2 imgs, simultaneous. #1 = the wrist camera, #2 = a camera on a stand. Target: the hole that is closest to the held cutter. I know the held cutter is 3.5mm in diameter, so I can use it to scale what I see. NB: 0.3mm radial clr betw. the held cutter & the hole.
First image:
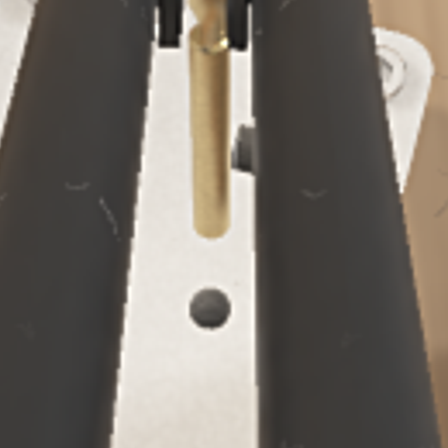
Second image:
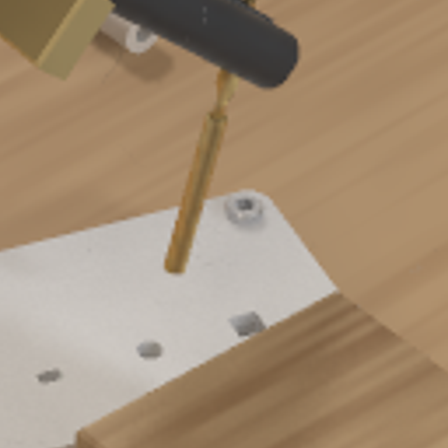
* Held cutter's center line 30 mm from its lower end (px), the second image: (223, 95)
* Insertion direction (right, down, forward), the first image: [-0.04, 0.48, 0.88]
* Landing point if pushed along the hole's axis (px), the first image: (210, 268)
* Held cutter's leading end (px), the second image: (173, 270)
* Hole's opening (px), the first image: (210, 308)
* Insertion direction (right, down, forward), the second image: [-0.04, 0.80, 0.59]

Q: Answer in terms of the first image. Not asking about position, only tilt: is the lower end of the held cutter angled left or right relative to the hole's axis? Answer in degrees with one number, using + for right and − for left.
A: +1
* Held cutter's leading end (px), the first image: (211, 225)
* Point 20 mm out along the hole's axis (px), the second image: (154, 248)

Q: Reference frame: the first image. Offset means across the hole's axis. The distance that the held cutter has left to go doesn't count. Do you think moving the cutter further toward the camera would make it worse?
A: No
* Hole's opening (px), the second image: (150, 350)
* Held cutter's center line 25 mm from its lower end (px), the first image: (209, 49)
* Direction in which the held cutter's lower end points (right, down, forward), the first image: [-0.02, 0.71, 0.70]
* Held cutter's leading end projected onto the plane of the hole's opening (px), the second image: (170, 339)

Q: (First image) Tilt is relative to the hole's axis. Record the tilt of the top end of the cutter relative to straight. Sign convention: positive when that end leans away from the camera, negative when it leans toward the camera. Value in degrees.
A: 17°

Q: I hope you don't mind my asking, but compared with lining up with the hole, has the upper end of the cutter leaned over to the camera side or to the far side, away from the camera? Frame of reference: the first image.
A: Far side
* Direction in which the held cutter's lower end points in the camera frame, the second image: [-0.24, 0.88, 0.40]
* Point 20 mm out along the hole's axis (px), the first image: (211, 247)

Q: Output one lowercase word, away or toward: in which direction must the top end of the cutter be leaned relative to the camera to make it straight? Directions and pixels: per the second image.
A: toward

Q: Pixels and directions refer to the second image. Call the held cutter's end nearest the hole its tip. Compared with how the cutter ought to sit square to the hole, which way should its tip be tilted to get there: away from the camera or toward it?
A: Away from the camera

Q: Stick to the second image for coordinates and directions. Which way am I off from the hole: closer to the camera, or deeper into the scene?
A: Deeper into the scene.

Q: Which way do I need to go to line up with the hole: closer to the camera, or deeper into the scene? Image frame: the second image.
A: Closer to the camera.
